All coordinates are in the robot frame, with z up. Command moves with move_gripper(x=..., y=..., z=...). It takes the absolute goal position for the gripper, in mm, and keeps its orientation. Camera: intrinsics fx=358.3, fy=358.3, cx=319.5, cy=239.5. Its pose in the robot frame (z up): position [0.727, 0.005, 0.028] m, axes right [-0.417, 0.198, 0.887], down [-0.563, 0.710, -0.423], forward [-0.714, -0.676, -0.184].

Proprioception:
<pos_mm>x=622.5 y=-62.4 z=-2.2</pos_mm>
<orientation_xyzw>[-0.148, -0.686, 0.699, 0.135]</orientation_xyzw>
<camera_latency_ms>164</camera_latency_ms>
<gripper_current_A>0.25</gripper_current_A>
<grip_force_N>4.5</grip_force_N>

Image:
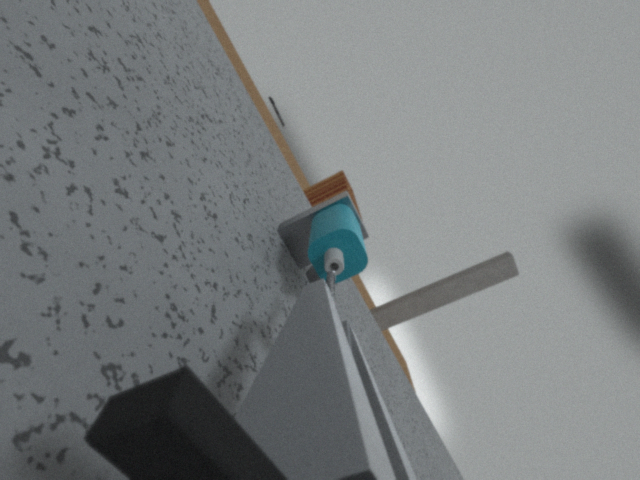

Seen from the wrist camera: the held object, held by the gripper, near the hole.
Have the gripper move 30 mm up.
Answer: move_gripper(x=622.5, y=-62.4, z=27.8)

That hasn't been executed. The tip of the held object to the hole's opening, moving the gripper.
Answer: move_gripper(x=615.4, y=-71.2, z=-1.6)
